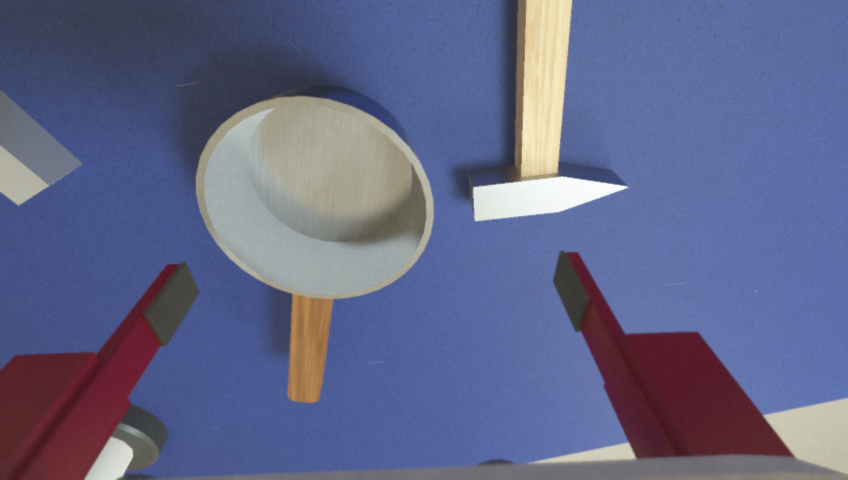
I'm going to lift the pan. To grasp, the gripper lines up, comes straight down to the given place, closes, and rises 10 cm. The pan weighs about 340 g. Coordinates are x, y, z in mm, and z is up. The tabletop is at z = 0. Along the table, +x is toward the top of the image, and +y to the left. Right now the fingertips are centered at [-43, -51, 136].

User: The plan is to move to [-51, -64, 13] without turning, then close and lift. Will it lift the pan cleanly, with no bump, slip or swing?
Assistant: No

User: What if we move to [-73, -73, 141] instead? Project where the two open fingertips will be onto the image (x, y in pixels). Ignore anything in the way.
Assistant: [302, 372] and [619, 360]

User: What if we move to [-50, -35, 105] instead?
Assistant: [192, 230] and [471, 222]
